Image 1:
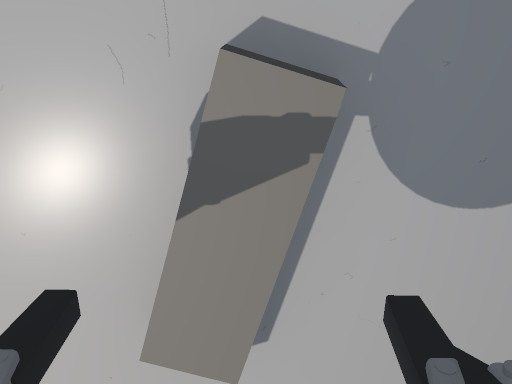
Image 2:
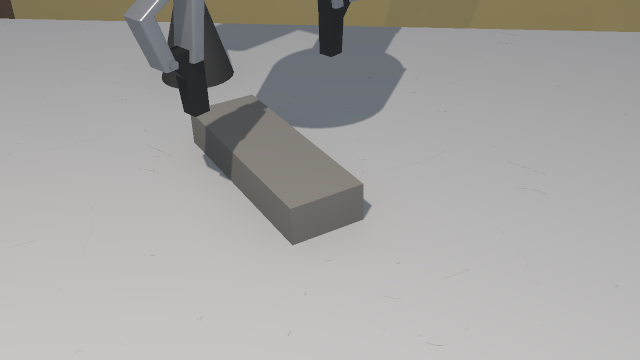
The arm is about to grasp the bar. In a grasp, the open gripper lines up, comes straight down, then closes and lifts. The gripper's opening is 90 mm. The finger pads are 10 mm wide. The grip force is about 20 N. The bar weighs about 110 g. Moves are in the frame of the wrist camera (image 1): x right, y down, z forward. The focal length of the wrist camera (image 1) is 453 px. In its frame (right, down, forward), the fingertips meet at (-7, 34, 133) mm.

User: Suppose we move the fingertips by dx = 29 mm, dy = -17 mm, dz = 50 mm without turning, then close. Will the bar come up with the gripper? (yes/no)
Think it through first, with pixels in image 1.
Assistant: Open fingertips: (197, 231) and (421, 234)
Their height above the table: 8 mm
Way in: a finger hits the bar at (167, 257).
Answer: no

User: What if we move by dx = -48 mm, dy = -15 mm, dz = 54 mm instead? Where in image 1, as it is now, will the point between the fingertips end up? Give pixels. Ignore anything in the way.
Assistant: (122, 238)

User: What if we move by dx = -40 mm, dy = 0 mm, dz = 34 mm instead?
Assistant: (125, 283)
